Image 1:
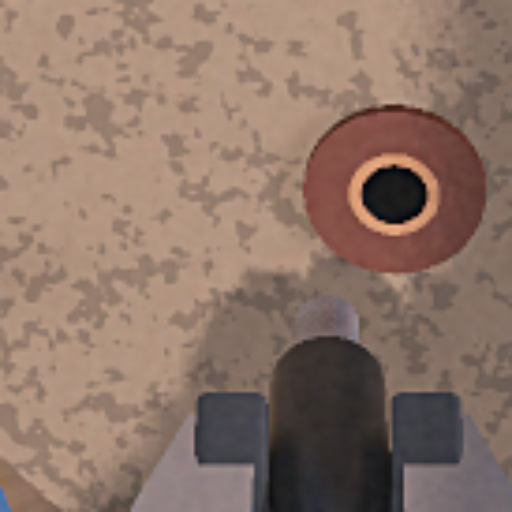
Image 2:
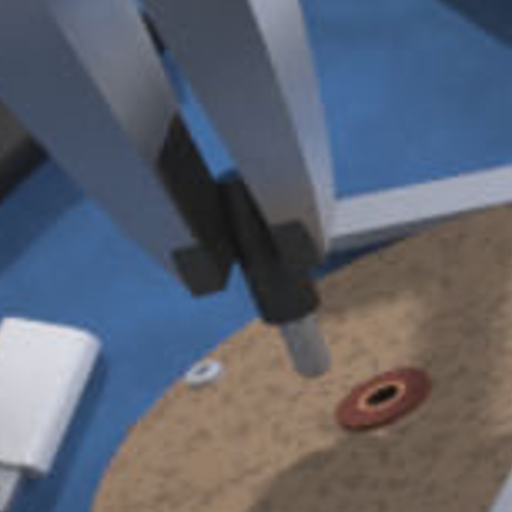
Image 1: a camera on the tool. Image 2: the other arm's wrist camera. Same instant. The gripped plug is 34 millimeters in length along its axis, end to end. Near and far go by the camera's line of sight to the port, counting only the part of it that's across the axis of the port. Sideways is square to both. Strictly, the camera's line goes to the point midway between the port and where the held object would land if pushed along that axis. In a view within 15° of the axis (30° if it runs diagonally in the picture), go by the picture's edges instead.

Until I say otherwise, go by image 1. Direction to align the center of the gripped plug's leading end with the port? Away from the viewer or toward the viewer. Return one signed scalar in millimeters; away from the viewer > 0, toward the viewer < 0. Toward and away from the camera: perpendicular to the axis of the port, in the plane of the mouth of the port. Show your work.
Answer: Image 1: tip at (326, 318), port at (394, 194)
Image 2: tip at (316, 372), port at (382, 395)
Let g be the gap along the axis, d the offset away from image 1's camera, and s the offset to the right in image 1
s ≈ -4.5 mm
In image 1 it looks 11.0 mm out along the axis: 0.48 g + 0.88 d + 0.02 s = 11.0
In image 2 it looks 7.7 mm out along the axis: 0.9 g - 0.39 d - 0.19 s = 7.7
Solving: g = 10.6 mm, d = 6.8 mm
Answer: -6.8
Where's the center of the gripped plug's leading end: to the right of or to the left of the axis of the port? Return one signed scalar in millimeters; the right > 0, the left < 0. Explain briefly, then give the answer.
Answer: Tip at (326, 318), port at (394, 194)
Gap along the axis ≈ 10.6 mm
Pushed straight in, it lands at (335, 256)
Its miss has a component of 50.9 px to the left
Scale that way ≈ 11.36 px/mm
Offset = 50.9 / 11.36 = 4.5 mm
Answer: -4.5
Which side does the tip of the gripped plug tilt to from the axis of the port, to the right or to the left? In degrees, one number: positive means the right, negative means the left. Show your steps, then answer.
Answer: Tip at (326, 318)
20 mm back along its center line: (328, 446)
If it were straight, that would be at (306, 454)
The difference has a component of 21.1 px to the right
At about 12.9 px/mm, that's 21.1 / 12.9 = 1.6 mm
Its rear end leans asin(1.6 / 20) = 5° that way, so its tip points to the left
Answer: -5
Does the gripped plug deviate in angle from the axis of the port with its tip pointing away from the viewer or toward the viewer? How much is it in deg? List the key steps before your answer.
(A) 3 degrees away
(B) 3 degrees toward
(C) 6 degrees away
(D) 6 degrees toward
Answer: Tip at (326, 318)
20 mm back along its center line: (328, 446)
If it were straight, that would be at (306, 454)
The difference has a component of 9.6 px toward the viewer
At about 10.52 px/mm, that's 9.6 / 10.52 = 0.9 mm
Its rear end leans asin(0.9 / 20) = 3° that way, so its tip points away from the viewer
Answer: A
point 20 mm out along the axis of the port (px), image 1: (381, 315)
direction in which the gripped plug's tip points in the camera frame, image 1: [-0.02, -0.55, 0.83]
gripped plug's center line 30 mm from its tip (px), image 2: (245, 197)
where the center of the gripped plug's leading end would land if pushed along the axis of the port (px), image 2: (346, 426)
